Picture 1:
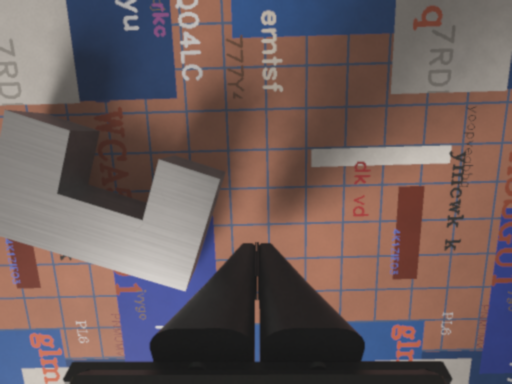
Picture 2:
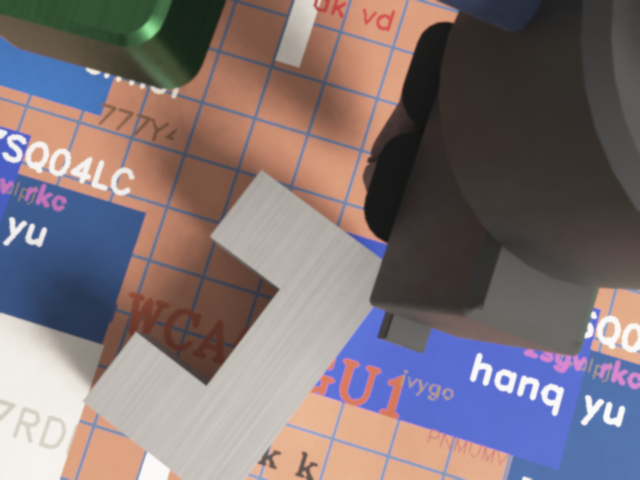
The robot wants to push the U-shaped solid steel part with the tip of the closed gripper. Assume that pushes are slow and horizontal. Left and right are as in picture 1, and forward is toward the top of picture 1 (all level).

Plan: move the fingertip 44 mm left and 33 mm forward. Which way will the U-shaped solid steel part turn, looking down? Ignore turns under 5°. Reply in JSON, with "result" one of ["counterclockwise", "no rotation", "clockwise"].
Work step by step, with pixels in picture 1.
The push goes from (256, 253) to (161, 184).
In picture 1, it goes mostly left.
The center of mass is at (111, 206).
The push's line passes above the center of mass.
Pushing left, above the center of mass, turns it counterclockwise.
Answer: {"result": "counterclockwise"}
